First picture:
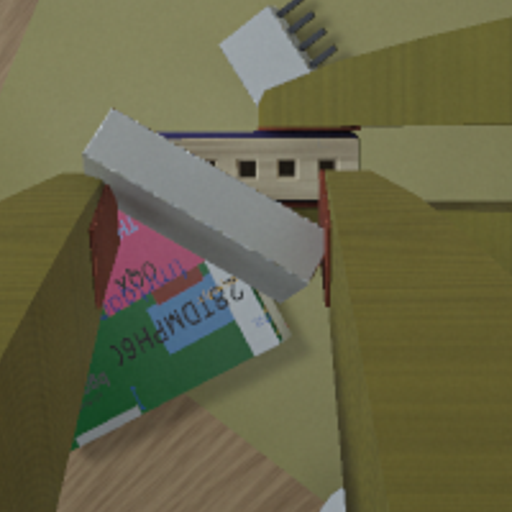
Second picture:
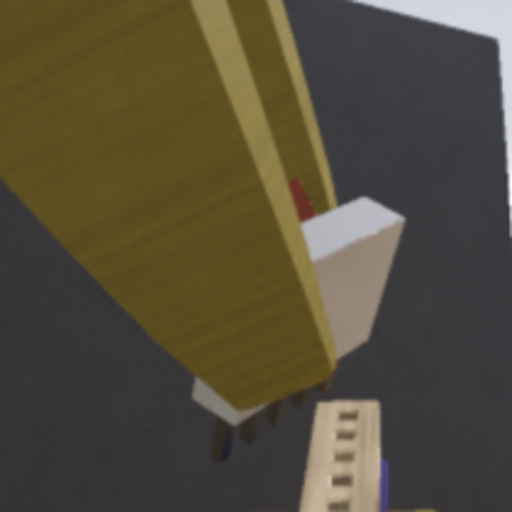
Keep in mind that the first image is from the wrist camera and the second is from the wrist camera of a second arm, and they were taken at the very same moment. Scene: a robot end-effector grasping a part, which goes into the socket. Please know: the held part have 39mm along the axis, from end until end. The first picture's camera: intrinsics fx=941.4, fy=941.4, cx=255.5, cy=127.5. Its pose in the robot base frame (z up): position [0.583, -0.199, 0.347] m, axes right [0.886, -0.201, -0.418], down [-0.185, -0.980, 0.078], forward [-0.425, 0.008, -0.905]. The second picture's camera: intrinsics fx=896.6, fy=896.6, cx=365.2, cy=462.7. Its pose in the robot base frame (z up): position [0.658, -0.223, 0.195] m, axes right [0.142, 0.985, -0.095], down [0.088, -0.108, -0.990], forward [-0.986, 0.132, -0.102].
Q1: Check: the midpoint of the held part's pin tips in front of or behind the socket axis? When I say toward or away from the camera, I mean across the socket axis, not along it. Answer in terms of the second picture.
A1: Behind

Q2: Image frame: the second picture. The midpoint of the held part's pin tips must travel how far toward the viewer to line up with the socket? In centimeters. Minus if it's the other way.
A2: 1.29

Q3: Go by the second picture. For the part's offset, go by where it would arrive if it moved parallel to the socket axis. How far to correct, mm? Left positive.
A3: -12.1 mm

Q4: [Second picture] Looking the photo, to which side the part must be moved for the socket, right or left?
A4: Right

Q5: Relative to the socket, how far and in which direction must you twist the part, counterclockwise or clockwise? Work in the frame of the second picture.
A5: Twist it 30° counterclockwise.

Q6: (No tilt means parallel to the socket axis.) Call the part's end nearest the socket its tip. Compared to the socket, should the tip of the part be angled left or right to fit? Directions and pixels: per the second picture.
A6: Right.

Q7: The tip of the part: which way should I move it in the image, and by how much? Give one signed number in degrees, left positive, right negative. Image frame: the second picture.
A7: -15°

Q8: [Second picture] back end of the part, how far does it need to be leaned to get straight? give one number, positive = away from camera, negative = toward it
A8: +12°

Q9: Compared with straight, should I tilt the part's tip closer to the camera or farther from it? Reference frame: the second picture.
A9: Closer to the camera.

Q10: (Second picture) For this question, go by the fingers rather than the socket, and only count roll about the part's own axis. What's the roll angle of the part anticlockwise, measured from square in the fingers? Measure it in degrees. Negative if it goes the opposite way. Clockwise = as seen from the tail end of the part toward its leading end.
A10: -29
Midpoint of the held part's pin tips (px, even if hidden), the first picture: (189, 238)
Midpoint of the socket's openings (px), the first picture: (247, 169)
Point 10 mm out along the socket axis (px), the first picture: (245, 171)
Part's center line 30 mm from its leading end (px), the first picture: (204, 206)
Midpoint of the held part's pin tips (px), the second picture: (273, 420)
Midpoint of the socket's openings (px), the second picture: (342, 456)
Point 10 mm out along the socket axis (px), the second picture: (340, 405)
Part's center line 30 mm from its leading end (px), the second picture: (308, 283)
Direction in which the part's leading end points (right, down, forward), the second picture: [-0.25, 0.74, 0.63]
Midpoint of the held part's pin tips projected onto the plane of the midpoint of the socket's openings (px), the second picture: (274, 427)
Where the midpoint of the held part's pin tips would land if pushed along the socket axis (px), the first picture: (190, 237)

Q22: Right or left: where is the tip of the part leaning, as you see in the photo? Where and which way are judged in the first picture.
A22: left

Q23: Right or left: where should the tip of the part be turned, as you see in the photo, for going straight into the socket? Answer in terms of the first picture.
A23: right
